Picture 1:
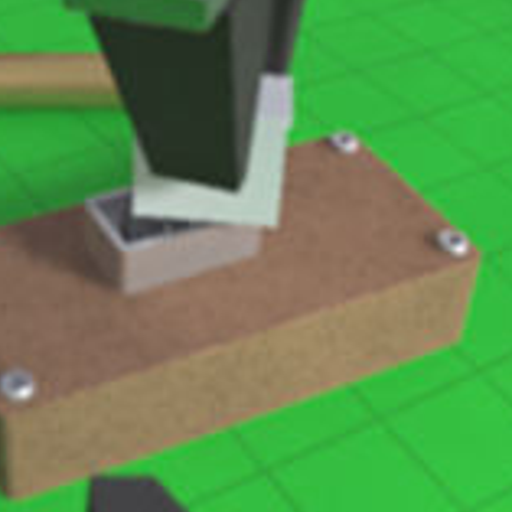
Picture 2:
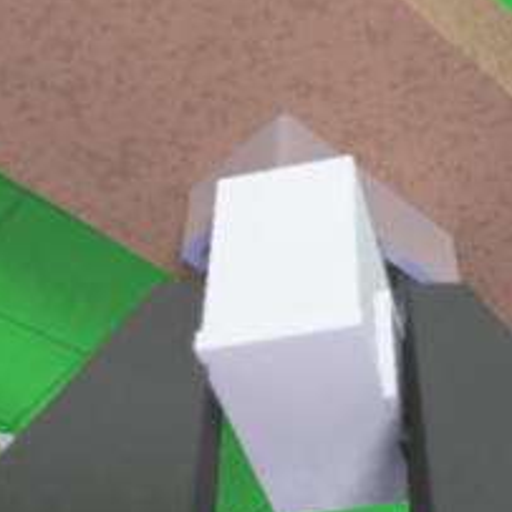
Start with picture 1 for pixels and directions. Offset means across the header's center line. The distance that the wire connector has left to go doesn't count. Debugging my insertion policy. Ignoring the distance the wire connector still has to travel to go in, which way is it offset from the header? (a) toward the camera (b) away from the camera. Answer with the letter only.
a
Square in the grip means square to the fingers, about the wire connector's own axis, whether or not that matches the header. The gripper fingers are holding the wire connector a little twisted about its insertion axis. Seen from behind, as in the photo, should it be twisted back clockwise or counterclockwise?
Clockwise
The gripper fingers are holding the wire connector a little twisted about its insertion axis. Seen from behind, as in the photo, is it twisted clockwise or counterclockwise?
Counterclockwise
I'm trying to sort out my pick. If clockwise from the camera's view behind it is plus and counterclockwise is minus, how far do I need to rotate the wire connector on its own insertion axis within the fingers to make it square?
14°
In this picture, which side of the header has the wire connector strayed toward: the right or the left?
It has strayed toward the right.
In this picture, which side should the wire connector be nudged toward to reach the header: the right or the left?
It should be nudged toward the left.
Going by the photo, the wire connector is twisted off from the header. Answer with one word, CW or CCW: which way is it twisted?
CW
